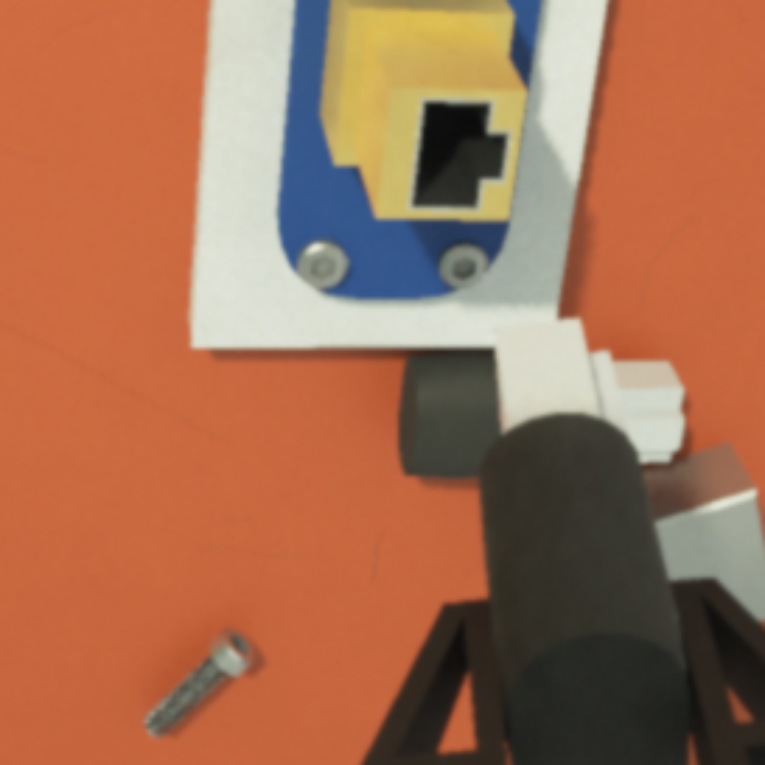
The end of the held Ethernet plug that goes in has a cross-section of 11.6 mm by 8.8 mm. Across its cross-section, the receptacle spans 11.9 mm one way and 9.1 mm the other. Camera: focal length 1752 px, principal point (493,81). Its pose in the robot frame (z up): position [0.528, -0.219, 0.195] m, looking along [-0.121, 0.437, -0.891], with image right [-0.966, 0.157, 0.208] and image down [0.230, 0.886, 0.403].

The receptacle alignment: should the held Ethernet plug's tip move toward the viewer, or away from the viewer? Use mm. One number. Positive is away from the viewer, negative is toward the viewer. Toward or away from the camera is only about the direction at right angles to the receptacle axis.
0.8
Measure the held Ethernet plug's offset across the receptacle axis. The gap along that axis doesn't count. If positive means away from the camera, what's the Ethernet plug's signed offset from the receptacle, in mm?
-0.8 mm
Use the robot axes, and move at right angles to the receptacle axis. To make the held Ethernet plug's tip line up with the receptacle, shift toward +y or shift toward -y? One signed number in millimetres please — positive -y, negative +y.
-0.7
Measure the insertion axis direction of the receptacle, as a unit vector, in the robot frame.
[0.00, 0.00, -1.00]
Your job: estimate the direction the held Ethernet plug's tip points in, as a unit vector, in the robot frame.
[-0.14, 0.00, -0.99]
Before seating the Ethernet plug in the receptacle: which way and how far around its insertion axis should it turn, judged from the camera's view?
clockwise 11°
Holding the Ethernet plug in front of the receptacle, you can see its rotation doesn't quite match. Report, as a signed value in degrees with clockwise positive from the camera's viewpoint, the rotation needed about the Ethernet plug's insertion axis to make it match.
+11 degrees
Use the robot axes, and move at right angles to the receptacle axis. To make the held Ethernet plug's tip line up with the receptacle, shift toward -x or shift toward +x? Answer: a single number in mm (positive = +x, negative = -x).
-0.6
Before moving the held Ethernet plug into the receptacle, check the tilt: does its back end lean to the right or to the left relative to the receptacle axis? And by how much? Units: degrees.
8° left
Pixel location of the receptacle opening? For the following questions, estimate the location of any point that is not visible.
(451,155)
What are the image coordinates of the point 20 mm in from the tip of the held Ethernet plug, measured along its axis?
(569,553)
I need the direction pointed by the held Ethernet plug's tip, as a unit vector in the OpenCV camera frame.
[-0.08, -0.43, 0.90]
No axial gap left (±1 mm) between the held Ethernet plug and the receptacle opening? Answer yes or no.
no
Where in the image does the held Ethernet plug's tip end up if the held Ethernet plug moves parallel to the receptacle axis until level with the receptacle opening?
(443,150)
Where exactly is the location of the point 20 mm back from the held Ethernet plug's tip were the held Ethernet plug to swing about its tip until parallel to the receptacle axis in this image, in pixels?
(607,543)
